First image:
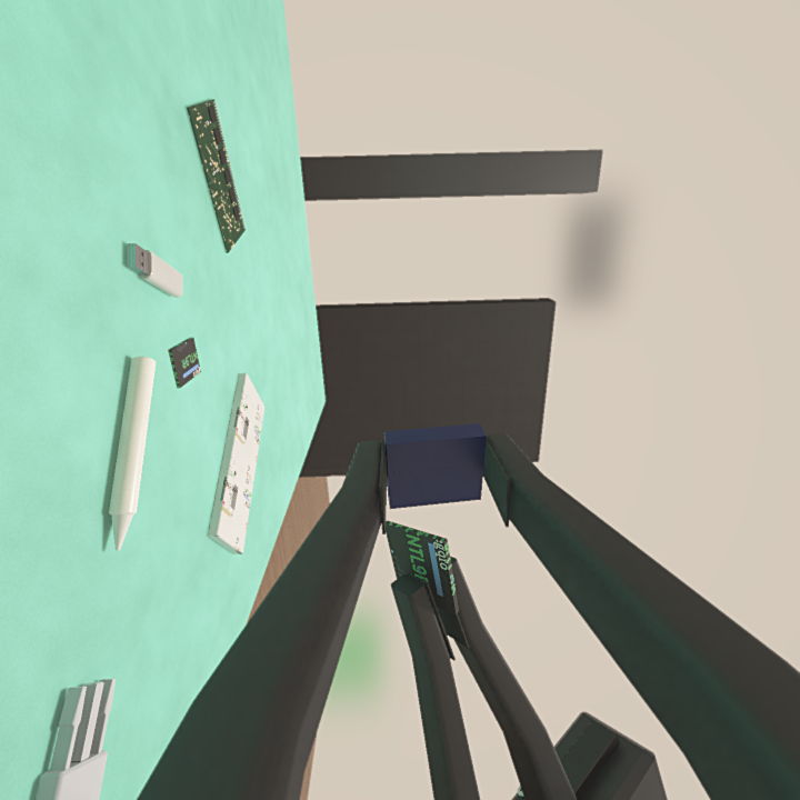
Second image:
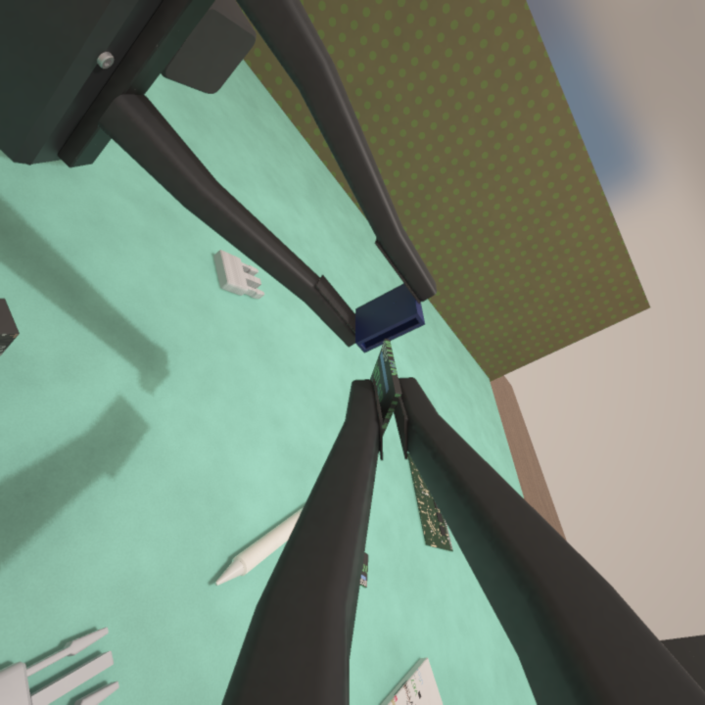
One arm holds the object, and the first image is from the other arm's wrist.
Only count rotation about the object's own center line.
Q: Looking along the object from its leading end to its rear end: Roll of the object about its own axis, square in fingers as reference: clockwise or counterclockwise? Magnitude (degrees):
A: 18° counterclockwise

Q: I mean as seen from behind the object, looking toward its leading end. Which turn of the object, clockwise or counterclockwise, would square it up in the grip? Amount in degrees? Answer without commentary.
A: 18° counterclockwise

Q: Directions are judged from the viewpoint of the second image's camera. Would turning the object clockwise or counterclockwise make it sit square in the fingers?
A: Counterclockwise
